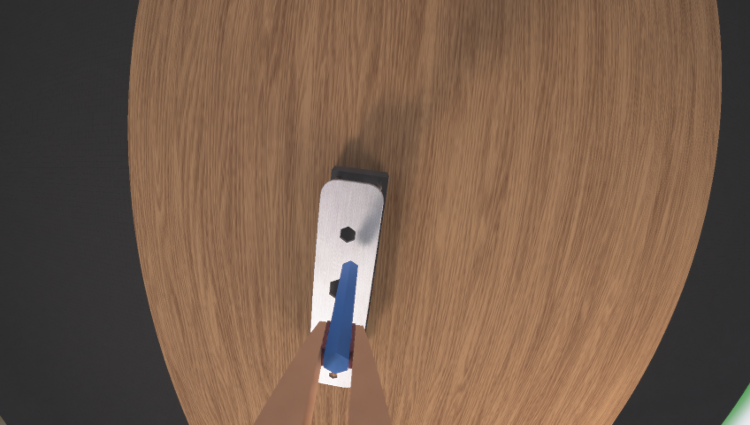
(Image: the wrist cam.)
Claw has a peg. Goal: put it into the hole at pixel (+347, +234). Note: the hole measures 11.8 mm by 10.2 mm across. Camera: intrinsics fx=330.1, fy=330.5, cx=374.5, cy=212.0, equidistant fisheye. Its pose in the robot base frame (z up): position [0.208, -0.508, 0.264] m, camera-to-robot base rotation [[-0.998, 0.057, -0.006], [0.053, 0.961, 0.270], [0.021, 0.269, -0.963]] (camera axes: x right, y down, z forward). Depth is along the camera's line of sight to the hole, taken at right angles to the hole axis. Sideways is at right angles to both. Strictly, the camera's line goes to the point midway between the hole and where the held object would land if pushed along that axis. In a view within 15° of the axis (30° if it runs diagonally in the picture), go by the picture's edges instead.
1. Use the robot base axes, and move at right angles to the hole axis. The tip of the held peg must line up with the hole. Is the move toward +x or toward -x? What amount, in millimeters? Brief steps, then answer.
Move to the right ≈ -9.9 mm, along [-0.90, 0.43, 0.10]
Move further from the camera ≈ -14.2 mm, along [0.43, 0.90, -0.03]
x: -9.9 × -0.9 + -14.2 × 0.43 = 2.8 mm
Answer: 2.8 mm +x
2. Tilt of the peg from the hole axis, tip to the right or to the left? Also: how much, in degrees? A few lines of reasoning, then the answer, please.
Tip at [350, 268]
50 mm back along its center line: [343, 310]
If it were straight, that would be at [335, 310]
The difference has a component of 7.9 px to the right
At about 2.03 px/mm, that's 7.9 / 2.03 = 3.9 mm
Its back end leans asin(3.9 / 50) = 4° that way, so its tip points to the left
Answer: 4° left
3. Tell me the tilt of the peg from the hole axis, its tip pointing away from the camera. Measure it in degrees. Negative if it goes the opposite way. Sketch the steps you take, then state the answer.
If it were straight, the peg would be seen about 26° from end-on
It's seen about 25° from end-on
Its back end leans 26 - 25 = 1° nearer to the camera, so its tip points further from the camera
Answer: +1
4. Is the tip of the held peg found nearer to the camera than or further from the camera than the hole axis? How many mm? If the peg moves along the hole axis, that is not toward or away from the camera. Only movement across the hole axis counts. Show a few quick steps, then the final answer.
Tip at [350, 268], hole at [347, 234]
Gap along the axis ≈ 16.5 mm
Pushed straight in, it lands at [353, 258]
Its miss has a component of 19.7 px further from the camera
Scale that way ≈ 1.38 px/mm
Offset = 19.7 / 1.38 = 14.3 mm
Answer: 14.3 mm further
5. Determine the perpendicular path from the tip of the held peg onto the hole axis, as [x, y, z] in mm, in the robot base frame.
[2.8, -17.1, -0.6]
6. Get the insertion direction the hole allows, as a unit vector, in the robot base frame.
[-0.10, 0.02, -0.99]
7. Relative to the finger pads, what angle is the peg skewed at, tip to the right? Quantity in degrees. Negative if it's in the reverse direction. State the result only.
0
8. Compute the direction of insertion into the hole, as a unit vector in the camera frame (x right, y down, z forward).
[0.08, -0.26, 0.96]
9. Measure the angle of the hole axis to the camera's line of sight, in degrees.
21
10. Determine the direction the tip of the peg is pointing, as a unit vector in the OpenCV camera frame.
[-0.01, -0.25, 0.97]
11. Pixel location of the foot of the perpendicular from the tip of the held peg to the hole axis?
[343, 243]
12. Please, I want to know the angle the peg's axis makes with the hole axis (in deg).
5
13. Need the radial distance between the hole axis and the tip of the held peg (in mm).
17.4
